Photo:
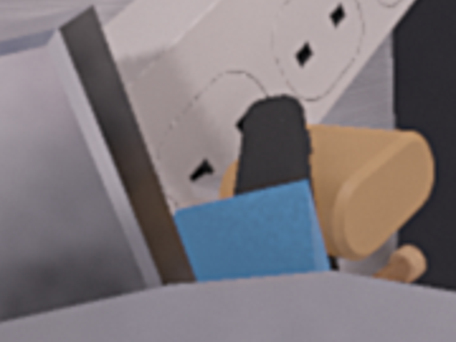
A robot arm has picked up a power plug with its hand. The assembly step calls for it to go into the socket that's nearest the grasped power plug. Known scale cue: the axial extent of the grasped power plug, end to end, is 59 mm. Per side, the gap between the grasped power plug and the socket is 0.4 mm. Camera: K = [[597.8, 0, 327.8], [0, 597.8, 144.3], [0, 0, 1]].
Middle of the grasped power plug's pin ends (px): (228, 166)
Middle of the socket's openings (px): (224, 147)
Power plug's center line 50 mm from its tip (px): (361, 189)
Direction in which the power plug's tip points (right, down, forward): [-0.75, -0.08, 0.66]
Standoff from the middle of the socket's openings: 5 mm
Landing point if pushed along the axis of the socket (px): (217, 164)
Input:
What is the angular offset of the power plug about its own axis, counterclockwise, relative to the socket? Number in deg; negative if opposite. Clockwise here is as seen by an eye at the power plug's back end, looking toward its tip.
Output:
-18.6
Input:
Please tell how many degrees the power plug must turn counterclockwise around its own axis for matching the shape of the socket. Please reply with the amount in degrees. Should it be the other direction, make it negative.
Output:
18.6
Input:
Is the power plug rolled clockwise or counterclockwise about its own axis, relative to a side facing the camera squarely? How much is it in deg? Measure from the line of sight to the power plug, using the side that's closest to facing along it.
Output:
Counterclockwise, 35.6°
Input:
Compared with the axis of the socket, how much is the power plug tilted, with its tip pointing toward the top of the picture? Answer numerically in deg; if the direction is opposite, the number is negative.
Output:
-1.9
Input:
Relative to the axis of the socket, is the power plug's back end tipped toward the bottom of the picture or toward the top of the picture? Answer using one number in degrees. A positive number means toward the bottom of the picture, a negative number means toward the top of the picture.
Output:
-1.9
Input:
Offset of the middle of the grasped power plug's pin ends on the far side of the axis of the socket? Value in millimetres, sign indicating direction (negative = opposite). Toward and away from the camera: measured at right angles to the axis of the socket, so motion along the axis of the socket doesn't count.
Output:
-1
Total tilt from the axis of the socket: 2.3°
